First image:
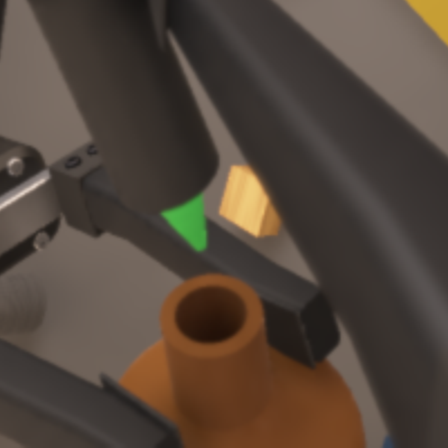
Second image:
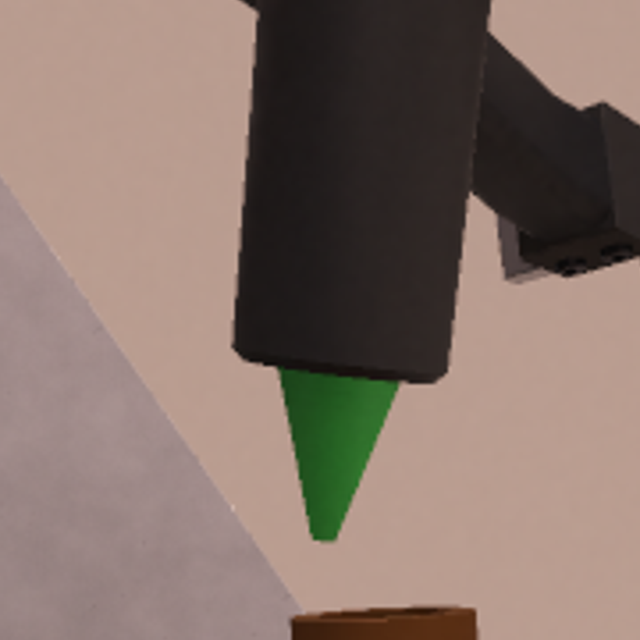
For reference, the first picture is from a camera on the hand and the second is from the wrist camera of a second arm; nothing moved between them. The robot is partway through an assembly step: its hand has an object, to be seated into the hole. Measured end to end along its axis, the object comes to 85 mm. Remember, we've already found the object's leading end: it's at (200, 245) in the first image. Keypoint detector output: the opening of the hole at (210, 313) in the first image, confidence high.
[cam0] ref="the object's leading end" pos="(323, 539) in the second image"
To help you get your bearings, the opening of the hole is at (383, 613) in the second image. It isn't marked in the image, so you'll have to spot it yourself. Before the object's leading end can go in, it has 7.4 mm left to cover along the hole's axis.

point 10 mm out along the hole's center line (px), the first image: (203, 267)
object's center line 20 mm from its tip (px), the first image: (161, 157)
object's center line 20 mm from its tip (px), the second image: (345, 316)
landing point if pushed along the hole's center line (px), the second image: (327, 620)
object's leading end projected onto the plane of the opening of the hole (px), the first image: (205, 278)
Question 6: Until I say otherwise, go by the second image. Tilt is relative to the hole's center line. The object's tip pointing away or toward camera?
away
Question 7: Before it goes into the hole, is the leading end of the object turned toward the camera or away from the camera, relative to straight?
away
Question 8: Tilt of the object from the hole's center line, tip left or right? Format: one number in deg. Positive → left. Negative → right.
8.5
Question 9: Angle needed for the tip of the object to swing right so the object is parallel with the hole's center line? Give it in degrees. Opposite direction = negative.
8.5
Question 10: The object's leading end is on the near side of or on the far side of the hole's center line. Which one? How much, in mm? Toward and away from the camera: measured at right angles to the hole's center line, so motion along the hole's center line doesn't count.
6.3 mm to the near side
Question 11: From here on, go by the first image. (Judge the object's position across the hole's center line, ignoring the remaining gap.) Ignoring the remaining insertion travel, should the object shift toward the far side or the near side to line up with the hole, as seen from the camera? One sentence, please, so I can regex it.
It should shift toward the near side.
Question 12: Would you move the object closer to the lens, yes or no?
Yes
